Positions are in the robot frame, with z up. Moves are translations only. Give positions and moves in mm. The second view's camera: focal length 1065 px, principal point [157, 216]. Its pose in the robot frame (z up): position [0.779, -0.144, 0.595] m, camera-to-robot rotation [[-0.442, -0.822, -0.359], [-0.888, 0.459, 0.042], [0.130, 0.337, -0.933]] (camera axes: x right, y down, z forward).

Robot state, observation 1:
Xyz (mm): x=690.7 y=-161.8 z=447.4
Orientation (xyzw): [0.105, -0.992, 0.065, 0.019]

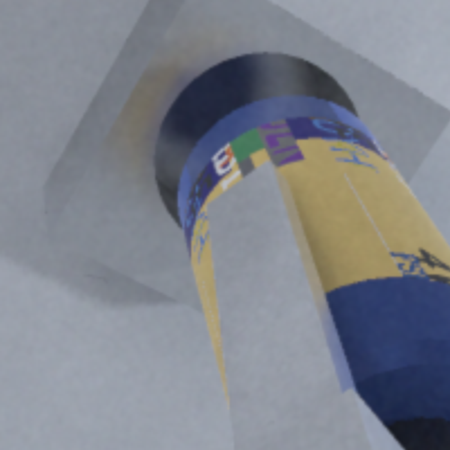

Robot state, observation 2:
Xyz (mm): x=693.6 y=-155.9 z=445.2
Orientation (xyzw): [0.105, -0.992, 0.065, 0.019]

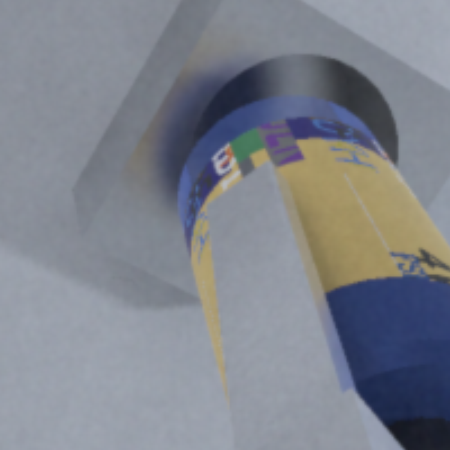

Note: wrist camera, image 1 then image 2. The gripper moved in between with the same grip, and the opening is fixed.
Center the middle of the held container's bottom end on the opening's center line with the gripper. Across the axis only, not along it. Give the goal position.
x=693.6 y=-161.6 z=445.2
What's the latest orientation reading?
[0.105, -0.992, 0.065, 0.019]
